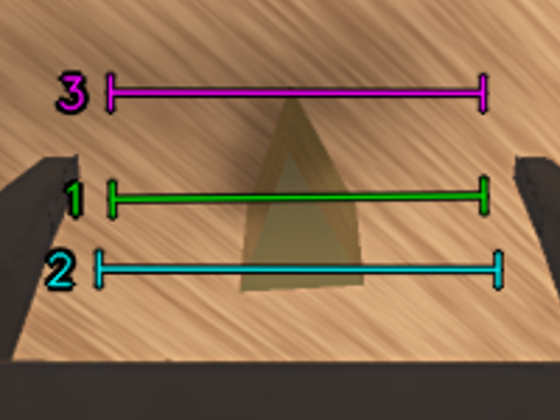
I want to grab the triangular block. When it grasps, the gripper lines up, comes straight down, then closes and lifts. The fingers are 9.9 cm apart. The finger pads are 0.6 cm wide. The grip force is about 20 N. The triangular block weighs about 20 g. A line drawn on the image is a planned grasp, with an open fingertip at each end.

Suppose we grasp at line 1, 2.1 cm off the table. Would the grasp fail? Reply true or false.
false
